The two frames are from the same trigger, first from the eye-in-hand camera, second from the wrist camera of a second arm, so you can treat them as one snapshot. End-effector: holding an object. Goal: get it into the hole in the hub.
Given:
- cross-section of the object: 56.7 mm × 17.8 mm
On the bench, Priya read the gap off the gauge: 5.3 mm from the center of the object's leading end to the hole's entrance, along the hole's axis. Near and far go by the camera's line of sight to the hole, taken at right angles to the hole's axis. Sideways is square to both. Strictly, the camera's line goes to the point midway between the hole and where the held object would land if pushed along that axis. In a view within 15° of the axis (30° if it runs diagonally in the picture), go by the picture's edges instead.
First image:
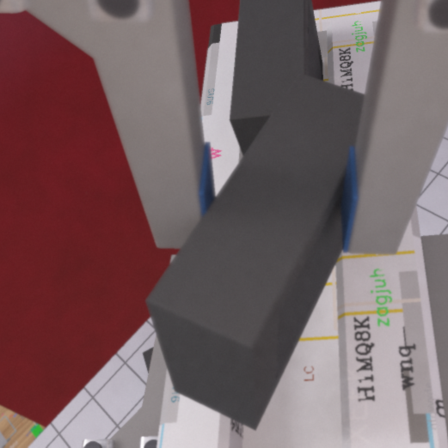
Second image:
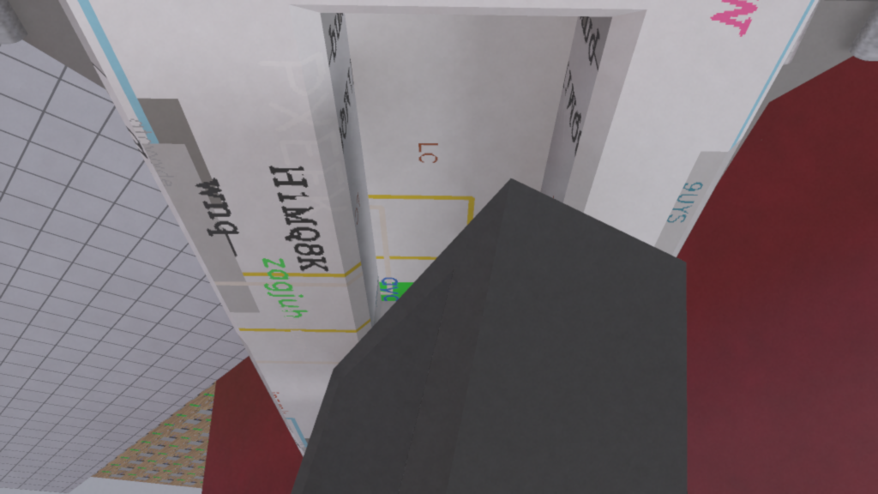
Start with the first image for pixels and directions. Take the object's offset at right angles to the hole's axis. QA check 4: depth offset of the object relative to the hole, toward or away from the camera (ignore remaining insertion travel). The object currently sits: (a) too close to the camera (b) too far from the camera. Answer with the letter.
b

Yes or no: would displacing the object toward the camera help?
Yes

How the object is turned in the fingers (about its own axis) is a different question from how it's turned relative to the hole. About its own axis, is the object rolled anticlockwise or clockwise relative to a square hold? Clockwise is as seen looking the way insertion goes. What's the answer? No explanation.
clockwise

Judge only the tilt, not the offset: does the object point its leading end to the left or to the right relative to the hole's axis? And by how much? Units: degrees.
left, 12°

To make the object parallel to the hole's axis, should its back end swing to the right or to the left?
left

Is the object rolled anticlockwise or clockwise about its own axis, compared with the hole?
clockwise

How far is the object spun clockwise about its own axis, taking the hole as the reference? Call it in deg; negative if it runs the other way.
24

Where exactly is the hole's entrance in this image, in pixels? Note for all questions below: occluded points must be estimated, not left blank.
[284, 334]

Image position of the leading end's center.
[276, 294]

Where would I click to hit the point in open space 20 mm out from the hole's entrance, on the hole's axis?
[266, 293]

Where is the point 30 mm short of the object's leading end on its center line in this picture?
[279, 214]

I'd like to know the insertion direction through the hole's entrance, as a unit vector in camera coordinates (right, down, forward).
[0.18, 0.57, 0.80]

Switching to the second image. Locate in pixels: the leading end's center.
[460, 327]

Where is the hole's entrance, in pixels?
[454, 259]

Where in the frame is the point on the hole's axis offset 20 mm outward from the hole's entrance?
[455, 424]

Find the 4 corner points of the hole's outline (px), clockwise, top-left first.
[317, 26], [616, 30], [521, 372], [376, 370]

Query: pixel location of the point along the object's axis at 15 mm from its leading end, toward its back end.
[433, 449]

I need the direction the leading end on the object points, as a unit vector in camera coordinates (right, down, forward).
[0.22, -0.81, 0.55]

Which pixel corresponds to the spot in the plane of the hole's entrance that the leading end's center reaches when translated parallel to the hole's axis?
[460, 291]

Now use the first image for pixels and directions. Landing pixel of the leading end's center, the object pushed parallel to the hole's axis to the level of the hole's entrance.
[281, 304]
